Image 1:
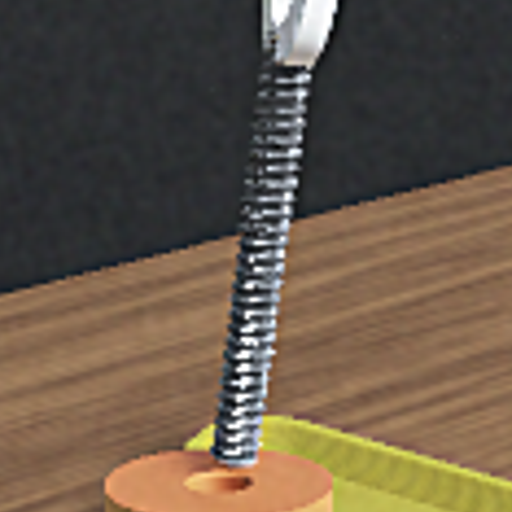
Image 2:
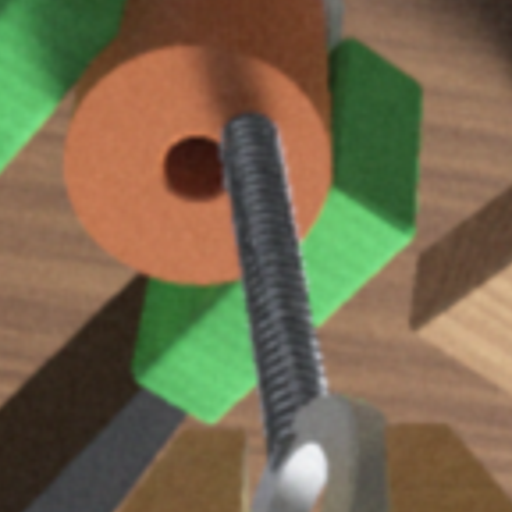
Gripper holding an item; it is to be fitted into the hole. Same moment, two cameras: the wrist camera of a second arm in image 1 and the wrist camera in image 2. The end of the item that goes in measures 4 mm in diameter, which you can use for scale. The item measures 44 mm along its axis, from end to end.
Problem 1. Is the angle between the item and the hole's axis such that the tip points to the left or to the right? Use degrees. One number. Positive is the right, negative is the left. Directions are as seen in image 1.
-8.1

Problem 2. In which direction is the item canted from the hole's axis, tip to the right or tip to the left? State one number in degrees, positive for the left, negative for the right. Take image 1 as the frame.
8.1

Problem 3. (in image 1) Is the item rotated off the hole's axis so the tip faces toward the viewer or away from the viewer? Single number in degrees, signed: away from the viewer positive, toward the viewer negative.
1.0

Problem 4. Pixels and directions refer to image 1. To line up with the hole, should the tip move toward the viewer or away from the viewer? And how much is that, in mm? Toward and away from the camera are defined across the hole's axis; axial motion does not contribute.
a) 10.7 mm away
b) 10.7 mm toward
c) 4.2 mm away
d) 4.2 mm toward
d

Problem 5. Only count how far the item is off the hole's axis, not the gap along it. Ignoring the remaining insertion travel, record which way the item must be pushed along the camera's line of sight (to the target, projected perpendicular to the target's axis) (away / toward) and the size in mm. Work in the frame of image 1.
Toward, 4.2 mm

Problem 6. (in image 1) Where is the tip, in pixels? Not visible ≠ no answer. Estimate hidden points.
(233, 460)

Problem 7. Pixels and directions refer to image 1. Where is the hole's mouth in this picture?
(218, 481)

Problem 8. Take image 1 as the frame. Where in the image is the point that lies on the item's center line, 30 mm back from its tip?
(284, 81)

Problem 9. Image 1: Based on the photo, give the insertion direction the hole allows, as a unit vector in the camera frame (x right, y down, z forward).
[0.02, 0.95, 0.31]

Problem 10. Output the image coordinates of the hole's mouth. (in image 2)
(197, 168)

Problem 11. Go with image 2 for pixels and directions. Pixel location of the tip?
(249, 135)

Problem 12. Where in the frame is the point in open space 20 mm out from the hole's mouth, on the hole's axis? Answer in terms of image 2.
(186, 323)

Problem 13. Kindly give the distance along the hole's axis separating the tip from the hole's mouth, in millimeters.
0.4 mm

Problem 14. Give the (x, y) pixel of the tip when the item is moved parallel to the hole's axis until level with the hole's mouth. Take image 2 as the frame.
(249, 132)

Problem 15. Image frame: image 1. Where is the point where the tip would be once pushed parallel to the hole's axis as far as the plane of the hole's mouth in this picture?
(233, 464)

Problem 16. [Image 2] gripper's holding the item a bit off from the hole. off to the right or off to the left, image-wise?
to the right

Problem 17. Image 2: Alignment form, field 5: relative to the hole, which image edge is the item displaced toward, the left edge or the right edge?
Right edge
